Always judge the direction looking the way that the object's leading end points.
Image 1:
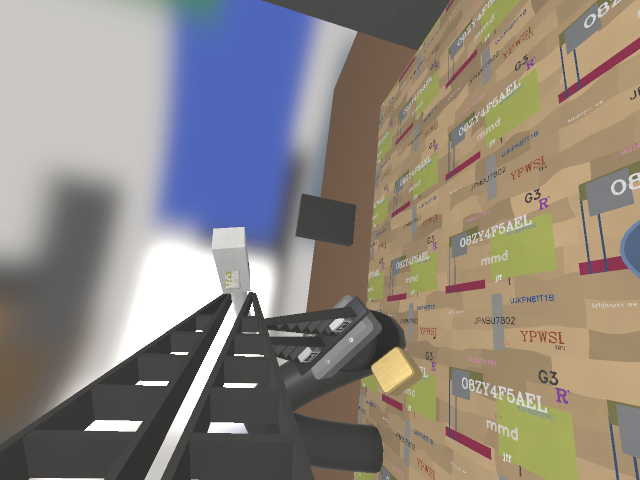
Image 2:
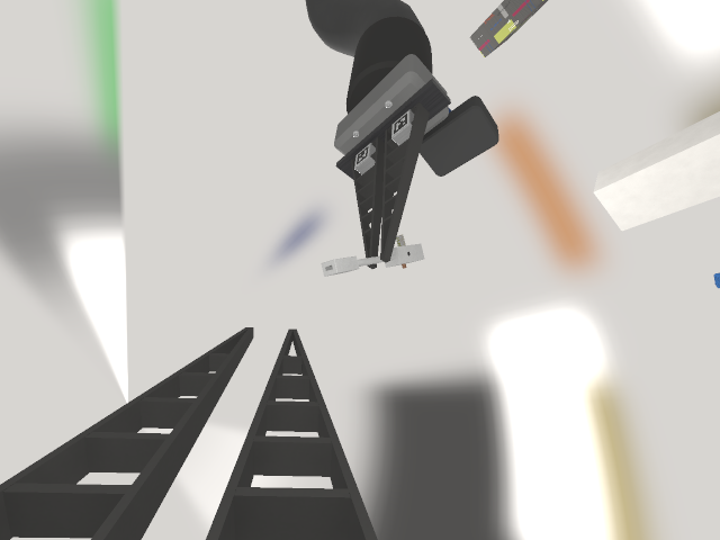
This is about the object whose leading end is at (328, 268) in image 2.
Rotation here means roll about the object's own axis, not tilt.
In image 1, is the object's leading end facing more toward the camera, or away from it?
Away
